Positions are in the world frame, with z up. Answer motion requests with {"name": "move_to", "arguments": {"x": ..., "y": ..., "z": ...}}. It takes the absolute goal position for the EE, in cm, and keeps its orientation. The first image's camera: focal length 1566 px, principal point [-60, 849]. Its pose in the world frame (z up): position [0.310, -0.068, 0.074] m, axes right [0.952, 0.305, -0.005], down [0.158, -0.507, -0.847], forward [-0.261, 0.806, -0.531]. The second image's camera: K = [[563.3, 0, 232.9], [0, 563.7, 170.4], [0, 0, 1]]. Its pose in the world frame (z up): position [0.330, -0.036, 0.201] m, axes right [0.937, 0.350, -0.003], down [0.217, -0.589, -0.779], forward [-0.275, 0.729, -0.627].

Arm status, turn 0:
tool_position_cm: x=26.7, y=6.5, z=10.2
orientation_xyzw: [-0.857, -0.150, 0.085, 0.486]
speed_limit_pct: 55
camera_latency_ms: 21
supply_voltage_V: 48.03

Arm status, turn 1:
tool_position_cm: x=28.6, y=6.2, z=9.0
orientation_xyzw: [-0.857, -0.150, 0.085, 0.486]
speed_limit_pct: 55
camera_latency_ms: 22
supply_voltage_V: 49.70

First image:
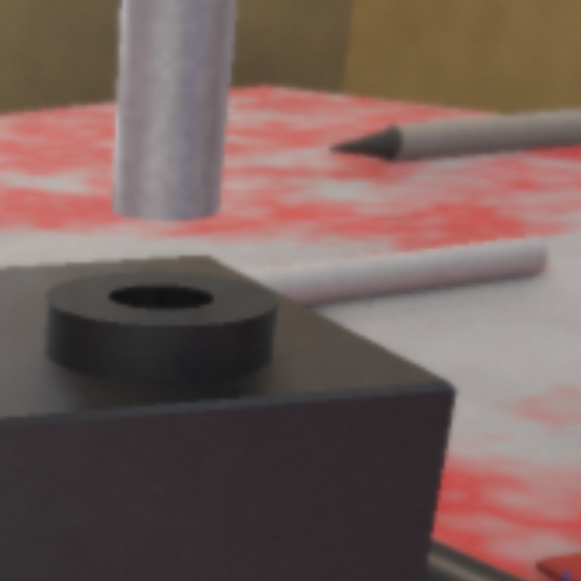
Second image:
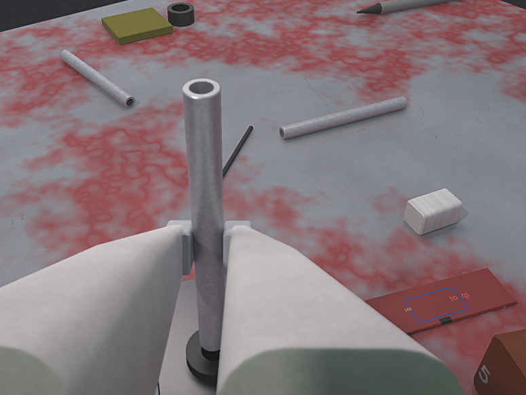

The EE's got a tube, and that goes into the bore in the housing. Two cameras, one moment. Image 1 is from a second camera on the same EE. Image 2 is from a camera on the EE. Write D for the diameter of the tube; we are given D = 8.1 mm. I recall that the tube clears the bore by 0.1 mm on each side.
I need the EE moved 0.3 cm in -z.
{"name": "move_to", "arguments": {"x": 28.6, "y": 6.2, "z": 8.7}}
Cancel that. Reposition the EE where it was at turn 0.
{"name": "move_to", "arguments": {"x": 26.7, "y": 6.5, "z": 10.2}}
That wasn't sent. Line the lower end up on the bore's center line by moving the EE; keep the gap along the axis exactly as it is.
{"name": "move_to", "arguments": {"x": 28.6, "y": 6.3, "z": 9.0}}
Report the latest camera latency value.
22 ms
